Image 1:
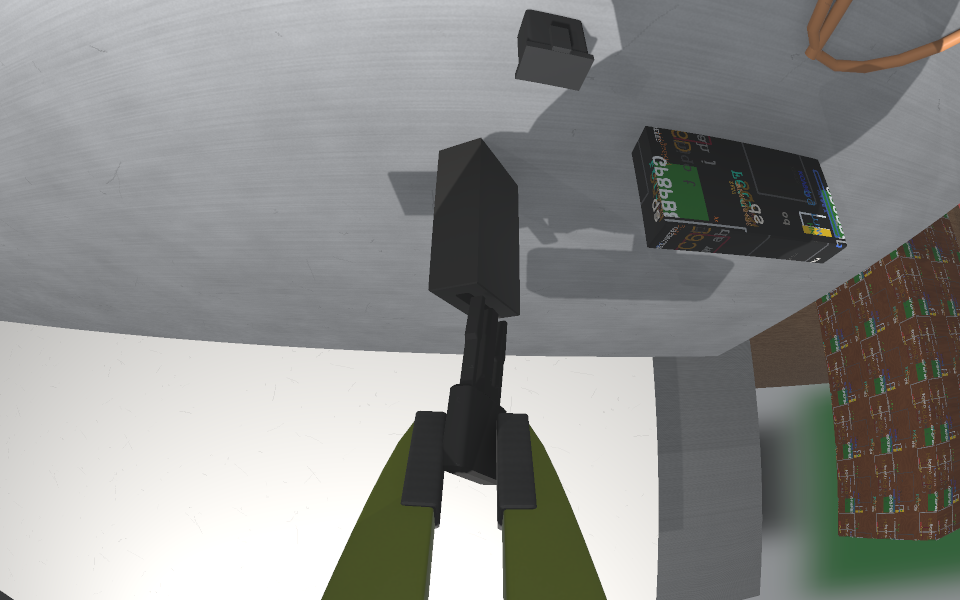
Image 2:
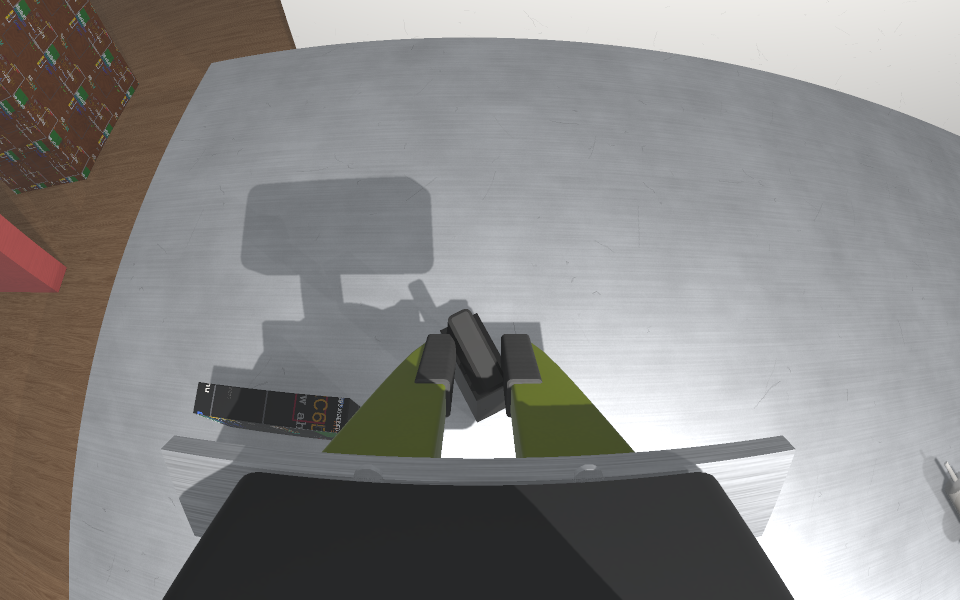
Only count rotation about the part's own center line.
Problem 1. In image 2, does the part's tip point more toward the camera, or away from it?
Away

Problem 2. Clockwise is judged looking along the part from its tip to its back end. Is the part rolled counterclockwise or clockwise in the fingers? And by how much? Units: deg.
Clockwise, 28°

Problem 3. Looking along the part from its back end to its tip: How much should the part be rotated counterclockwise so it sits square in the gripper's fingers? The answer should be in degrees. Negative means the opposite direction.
-28

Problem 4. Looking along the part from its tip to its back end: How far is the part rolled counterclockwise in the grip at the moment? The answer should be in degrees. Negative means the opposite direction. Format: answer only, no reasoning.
-28
